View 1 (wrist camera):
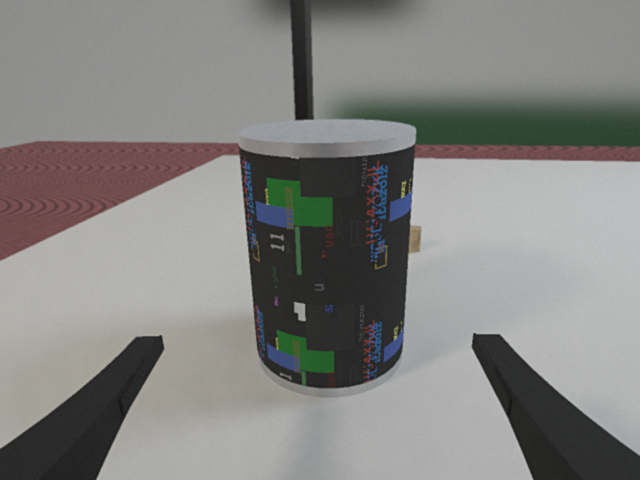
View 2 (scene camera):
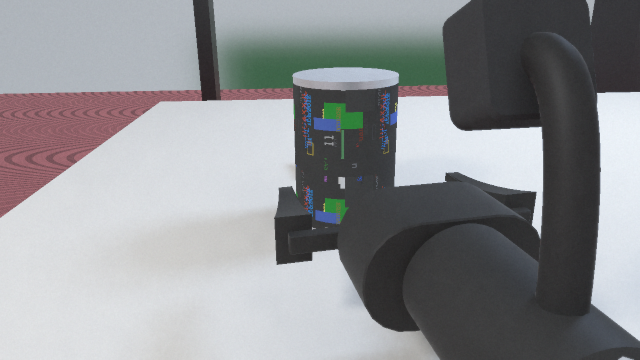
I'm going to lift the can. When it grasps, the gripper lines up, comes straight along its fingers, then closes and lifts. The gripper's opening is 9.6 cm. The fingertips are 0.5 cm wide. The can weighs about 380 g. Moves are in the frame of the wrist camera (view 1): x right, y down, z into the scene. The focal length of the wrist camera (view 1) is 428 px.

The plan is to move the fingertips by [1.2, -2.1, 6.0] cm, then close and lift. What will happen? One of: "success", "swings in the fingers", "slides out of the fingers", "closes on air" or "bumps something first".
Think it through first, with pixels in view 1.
Open fingertips: [237, 265] and [450, 262]
Their height above the table: 5.2 cm
Way in: clear.
The fingers overlap it by 2.7 cm from their tips.
Width at the pads: 7.0 cm
Once gripped, the pads press on it about 20° from head-on.
Weight: about 380 g
Center of mass: [328, 248]
The pads can hold that.
Answer: success
